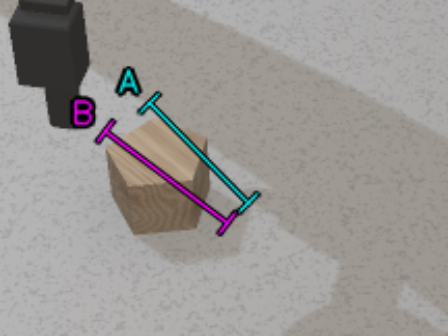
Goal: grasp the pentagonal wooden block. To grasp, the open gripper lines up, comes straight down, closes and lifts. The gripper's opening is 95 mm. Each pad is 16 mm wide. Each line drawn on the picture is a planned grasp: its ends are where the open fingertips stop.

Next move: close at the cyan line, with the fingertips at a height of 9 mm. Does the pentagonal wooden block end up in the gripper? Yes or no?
No
